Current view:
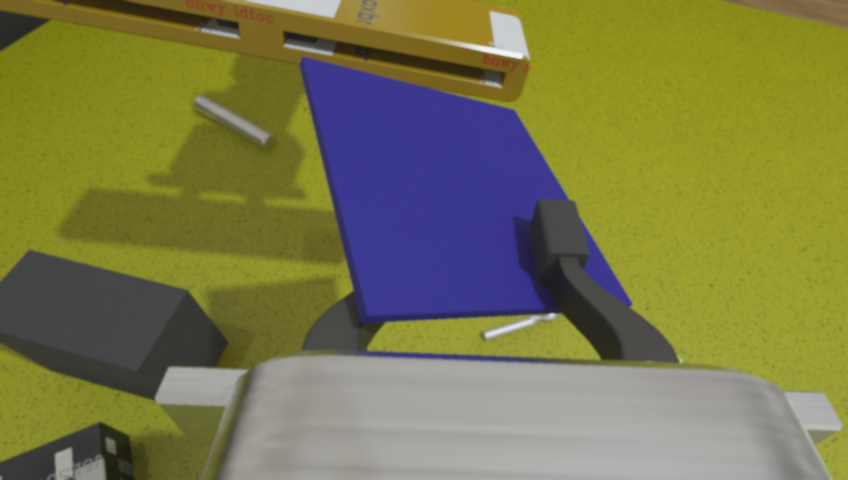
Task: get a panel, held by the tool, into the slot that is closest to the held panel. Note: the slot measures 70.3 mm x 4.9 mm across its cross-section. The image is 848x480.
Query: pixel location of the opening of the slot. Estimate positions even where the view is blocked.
(396, 60)
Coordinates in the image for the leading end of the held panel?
(420, 90)
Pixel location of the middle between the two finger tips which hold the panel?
(477, 215)
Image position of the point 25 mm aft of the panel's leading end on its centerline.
(448, 150)
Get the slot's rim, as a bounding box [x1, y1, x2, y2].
[282, 30, 506, 87]
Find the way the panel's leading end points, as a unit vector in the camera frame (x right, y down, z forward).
[-0.29, -0.79, 0.54]
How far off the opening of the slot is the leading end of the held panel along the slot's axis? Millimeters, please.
21.2 mm
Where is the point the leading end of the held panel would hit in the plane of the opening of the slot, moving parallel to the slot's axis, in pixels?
(423, 55)
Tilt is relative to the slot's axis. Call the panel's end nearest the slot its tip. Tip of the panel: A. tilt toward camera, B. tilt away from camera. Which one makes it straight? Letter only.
B
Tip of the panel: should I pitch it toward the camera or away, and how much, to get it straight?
Away, 6.2°
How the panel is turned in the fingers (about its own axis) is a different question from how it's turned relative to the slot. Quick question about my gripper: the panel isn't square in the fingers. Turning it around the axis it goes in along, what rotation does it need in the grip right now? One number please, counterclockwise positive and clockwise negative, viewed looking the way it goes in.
25.7°
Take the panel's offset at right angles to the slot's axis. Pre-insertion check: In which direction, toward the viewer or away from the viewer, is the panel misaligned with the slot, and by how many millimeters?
Toward the viewer, 2.7 mm
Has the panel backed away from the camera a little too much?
No
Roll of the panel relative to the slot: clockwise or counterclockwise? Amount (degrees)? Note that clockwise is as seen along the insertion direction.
15.7° clockwise
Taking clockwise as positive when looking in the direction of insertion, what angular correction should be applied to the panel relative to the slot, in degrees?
-15.7°
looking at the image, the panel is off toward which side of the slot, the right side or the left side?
the right side
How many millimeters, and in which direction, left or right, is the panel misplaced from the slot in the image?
8.1 mm, right
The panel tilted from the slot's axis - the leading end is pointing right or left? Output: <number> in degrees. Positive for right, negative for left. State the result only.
-19.6
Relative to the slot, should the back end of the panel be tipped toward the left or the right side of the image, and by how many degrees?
Toward the left side, 19.6 degrees
